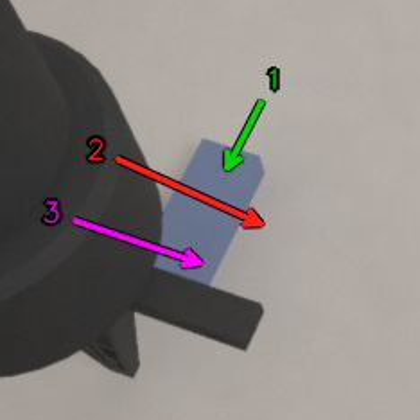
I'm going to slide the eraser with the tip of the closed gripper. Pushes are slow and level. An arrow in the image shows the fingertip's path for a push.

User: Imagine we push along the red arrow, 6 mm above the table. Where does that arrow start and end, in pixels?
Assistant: From (118, 159) to (260, 223)

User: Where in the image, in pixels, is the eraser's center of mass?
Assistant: (200, 221)

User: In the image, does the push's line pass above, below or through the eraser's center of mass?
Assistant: Above it

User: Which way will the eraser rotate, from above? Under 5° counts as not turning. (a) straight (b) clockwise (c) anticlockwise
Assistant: b
